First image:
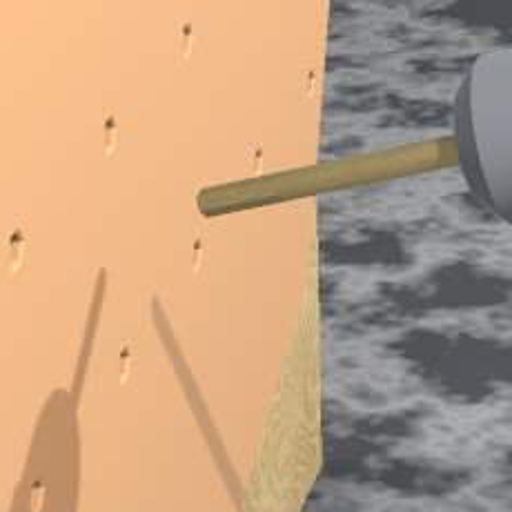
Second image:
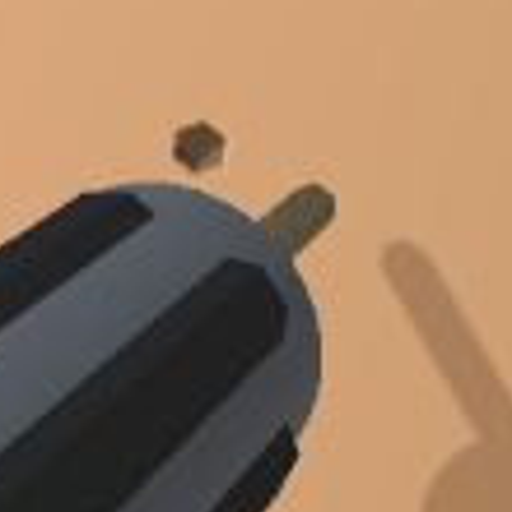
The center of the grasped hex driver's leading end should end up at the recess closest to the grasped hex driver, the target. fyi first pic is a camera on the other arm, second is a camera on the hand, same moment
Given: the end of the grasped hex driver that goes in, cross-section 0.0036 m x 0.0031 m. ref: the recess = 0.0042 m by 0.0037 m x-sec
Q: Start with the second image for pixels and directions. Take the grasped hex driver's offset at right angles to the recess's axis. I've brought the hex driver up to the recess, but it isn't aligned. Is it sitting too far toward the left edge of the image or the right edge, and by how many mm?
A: The right edge, 8 mm
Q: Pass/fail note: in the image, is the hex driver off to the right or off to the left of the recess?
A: Off to the right
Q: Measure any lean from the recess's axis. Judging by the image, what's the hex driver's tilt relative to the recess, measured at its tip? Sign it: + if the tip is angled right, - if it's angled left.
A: 16.5°
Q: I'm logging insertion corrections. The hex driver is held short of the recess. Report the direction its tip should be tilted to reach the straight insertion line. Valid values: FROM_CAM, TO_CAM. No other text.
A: TO_CAM
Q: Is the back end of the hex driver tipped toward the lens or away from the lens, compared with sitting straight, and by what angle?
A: Toward the lens, 3.8°
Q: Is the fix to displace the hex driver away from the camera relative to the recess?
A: No
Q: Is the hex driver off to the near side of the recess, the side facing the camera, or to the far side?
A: far
